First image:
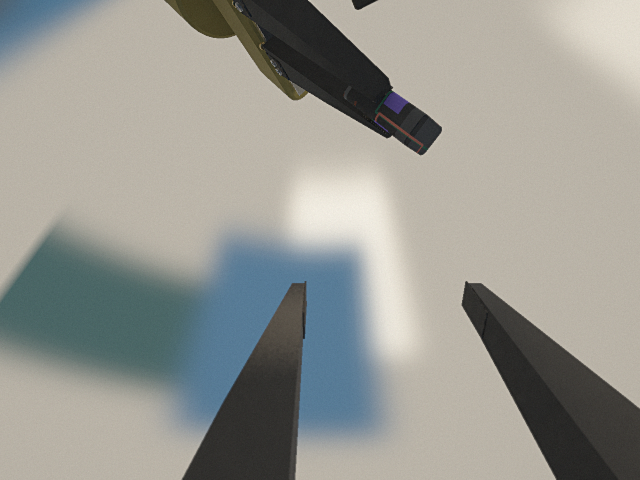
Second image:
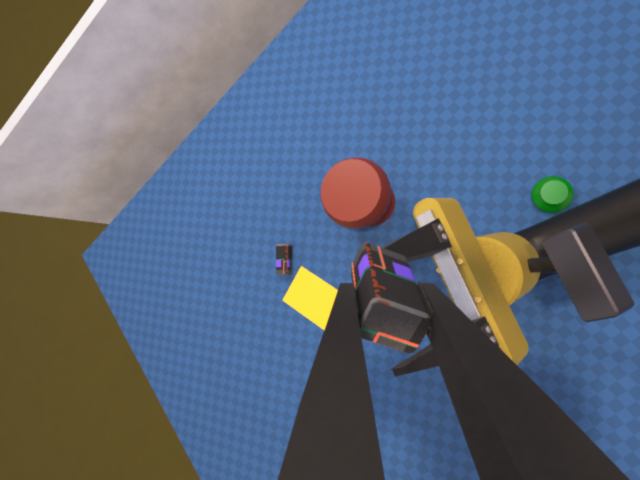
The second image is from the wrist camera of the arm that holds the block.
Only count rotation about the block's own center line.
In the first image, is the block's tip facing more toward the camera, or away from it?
Toward
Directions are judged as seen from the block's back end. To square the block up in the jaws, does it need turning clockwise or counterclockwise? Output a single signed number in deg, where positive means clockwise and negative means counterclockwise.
-21
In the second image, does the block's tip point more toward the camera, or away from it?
Away
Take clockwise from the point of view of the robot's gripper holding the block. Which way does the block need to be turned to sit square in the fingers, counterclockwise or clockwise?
Counterclockwise
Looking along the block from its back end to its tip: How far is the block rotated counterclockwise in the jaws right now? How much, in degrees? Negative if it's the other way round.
-21
